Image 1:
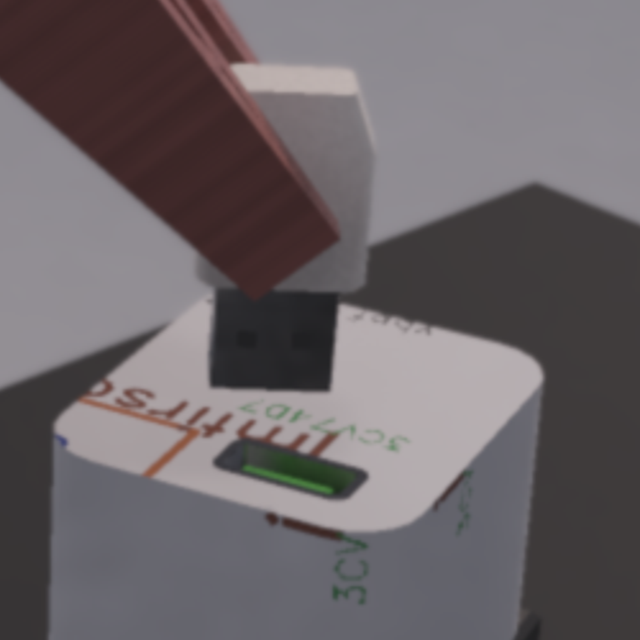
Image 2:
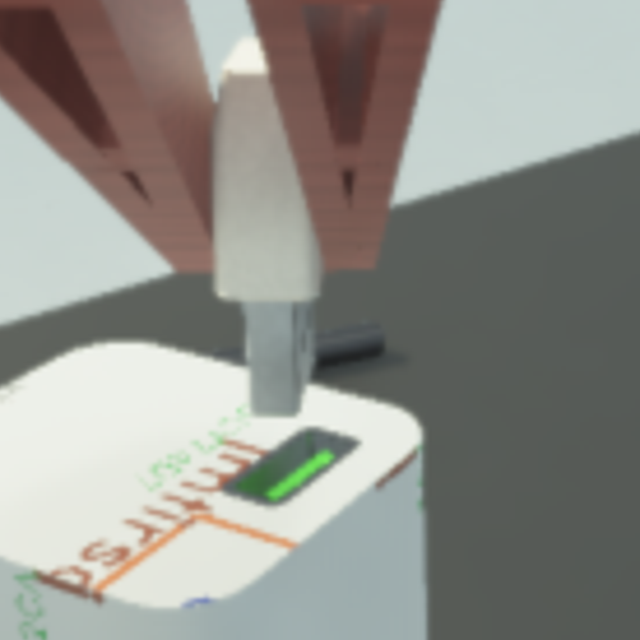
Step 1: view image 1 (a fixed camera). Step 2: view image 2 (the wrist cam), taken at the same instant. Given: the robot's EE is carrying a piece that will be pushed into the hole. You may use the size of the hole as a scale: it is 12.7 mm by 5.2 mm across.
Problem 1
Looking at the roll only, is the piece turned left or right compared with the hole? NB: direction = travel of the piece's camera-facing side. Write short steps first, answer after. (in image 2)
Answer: Across its bottom, its midline runs from (259, 388) to (307, 388)
Matched to the hole, that would run from (263, 383) to (303, 393)
So it's rolled about 29° right
=> Right
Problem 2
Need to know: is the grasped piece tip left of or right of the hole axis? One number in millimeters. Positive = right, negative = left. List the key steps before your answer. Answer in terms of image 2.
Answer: Bottom at (283, 388), hole at (292, 465)
Gap along the axis ≈ 9.7 mm
Pushed straight in, it lands at (289, 479)
Its miss has a component of 4.6 px left
Scale that way ≈ 10.52 px/mm
Offset = 4.6 / 10.52 = 0.4 mm
=> -0.4
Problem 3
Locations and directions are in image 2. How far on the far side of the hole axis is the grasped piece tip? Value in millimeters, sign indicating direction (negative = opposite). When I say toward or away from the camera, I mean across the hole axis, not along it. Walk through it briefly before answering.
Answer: Image 2: bottom at (283, 388), hole at (292, 465)
Image 1: bottom at (268, 381), hole at (290, 469)
Let g be the gap along the axis, d the offset away from image 2's camera, and s the offset to the right in image 2
s ≈ -0.4 mm
In image 2 it looks 7.2 mm out along the axis: 0.87 g + 0.49 d = 7.2
In image 1 it looks -2.7 mm across the axis (right is positive): 0.97 d + 0.25 s = -2.7
Solving: g = 9.8 mm, d = -2.7 mm
=> -2.7
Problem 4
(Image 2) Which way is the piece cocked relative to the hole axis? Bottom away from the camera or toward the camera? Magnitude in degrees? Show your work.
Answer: If it were straight, the piece would be seen about 64° from end-on
It's seen about 64° from end-on
Its top leans 64 - 64 = 0°
=> 0°
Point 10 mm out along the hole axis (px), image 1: (296, 379)
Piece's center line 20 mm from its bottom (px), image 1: (283, 195)
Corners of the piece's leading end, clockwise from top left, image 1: (206, 368), (328, 372), (331, 394), (208, 390)
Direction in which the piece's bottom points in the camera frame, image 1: [-0.06, 0.90, 0.43]
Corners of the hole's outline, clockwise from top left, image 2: (230, 488), (309, 431), (351, 443), (275, 502)
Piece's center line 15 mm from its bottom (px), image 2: (276, 237)
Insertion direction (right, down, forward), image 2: [0.00, 0.94, 0.35]
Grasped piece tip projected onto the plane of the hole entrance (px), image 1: (263, 468)
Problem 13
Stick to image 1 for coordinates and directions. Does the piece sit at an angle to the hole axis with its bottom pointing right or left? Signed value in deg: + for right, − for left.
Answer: -1
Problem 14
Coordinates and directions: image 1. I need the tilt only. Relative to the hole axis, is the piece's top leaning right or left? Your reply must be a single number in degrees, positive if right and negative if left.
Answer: 1
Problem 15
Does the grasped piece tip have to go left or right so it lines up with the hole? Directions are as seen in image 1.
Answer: Right
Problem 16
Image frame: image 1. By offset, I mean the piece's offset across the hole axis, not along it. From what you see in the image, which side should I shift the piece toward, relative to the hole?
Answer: The right
